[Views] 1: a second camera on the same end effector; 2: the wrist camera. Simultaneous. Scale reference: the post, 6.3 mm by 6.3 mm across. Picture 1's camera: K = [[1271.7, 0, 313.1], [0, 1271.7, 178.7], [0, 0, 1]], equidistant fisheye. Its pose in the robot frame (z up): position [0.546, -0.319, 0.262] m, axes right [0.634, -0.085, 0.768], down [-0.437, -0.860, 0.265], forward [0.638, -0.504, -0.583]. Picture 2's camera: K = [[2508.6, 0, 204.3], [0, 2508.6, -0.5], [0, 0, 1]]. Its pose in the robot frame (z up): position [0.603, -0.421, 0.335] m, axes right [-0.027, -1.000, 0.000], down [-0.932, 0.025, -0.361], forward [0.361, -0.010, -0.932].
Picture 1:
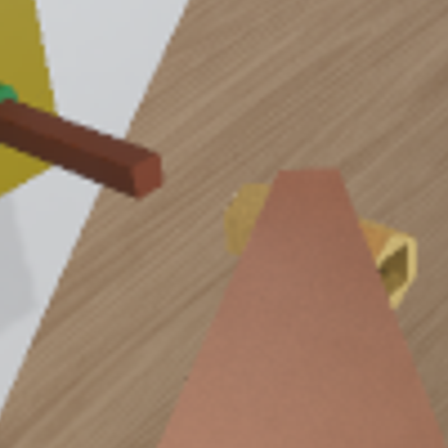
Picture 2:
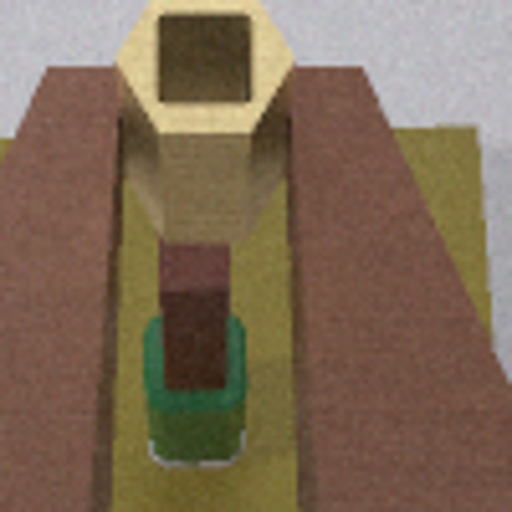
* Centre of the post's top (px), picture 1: [148, 176]
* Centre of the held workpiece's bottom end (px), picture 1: [248, 217]
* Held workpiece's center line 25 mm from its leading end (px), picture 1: [376, 266]
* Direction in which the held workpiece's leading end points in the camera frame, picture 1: [-0.77, -0.26, 0.58]
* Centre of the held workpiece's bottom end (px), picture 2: [204, 177]
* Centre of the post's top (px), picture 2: [193, 255]
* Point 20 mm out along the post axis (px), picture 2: [192, 189]
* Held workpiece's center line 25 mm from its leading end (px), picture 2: [204, 73]
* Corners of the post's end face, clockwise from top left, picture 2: [157, 221], [228, 220], [230, 289], [158, 291]
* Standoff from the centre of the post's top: 21.8 mm
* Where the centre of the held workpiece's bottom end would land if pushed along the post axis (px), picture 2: [204, 249]
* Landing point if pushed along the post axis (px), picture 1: [151, 180]
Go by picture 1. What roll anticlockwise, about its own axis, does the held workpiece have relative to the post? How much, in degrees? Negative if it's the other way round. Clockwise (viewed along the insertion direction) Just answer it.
-2
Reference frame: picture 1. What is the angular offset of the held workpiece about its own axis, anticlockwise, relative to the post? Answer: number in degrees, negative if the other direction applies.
-2
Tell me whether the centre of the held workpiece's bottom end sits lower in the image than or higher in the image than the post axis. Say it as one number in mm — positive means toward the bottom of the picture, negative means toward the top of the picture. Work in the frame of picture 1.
0.4
